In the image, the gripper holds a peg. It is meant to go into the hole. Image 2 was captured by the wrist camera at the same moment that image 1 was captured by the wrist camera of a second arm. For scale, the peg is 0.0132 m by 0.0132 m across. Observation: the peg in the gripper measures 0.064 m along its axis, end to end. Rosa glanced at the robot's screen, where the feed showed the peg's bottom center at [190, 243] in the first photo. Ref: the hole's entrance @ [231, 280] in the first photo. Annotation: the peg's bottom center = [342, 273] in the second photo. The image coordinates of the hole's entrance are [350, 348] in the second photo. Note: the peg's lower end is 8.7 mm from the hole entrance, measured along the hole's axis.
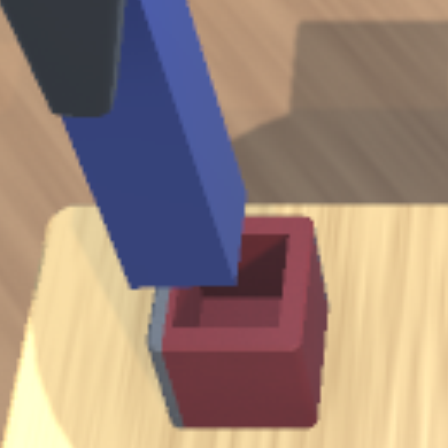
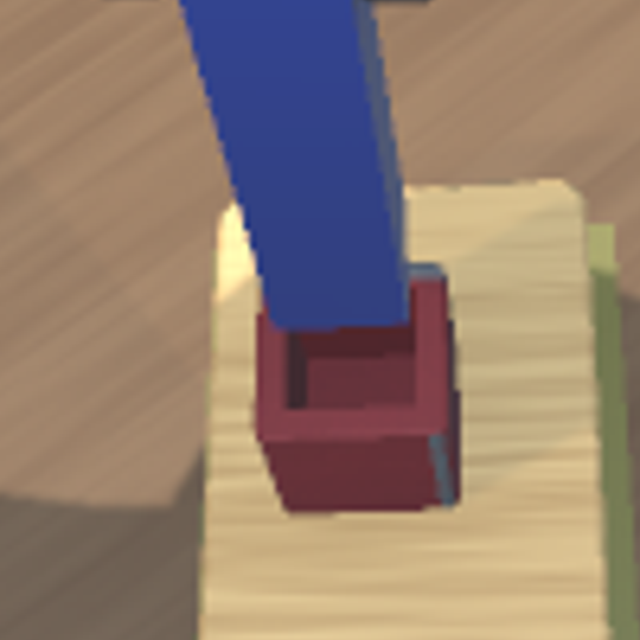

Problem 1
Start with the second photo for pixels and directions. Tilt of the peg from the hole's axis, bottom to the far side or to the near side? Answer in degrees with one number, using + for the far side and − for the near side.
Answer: -3
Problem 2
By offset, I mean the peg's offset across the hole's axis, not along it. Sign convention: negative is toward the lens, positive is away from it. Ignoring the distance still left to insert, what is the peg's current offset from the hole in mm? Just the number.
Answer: 4
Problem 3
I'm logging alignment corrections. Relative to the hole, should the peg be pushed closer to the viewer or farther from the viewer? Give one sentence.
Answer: It should be pushed closer to the viewer.
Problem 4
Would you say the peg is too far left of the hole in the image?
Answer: No
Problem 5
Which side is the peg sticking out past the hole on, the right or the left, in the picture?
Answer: right
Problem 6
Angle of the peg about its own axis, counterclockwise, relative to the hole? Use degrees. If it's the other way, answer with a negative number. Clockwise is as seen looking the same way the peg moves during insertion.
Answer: 1
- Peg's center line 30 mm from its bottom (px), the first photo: [140, 102]
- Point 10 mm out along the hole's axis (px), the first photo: [221, 237]
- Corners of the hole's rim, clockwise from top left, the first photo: [186, 234], [289, 234], [278, 327], [171, 327]
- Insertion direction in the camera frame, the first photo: [0.03, 0.70, 0.71]
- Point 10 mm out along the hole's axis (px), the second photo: [339, 303]
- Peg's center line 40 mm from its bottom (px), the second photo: [286, 21]
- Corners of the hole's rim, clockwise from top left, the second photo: [286, 293], [416, 287], [417, 405], [283, 411]
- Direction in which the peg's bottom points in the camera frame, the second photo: [0.14, 0.64, 0.76]
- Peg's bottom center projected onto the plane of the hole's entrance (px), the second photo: [351, 313]
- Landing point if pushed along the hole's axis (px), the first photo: [199, 279]
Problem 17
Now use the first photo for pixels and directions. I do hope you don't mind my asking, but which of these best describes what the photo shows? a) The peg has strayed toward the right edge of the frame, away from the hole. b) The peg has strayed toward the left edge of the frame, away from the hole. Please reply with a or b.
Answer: b
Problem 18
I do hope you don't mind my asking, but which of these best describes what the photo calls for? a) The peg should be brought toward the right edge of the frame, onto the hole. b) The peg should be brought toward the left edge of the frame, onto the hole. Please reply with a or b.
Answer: a
